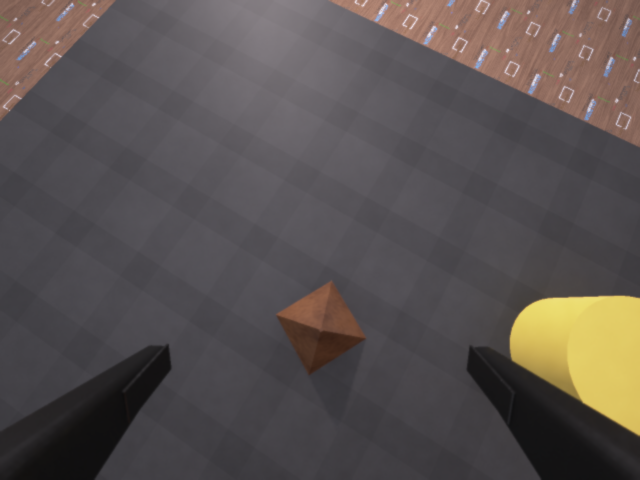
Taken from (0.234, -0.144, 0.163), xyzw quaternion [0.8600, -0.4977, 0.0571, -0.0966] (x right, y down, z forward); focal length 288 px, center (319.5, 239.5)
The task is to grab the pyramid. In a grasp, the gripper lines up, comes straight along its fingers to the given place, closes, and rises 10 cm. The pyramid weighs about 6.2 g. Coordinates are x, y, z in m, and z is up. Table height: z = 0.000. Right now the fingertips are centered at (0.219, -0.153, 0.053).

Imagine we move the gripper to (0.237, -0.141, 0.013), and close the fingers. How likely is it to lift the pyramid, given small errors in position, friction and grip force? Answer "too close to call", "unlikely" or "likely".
unlikely
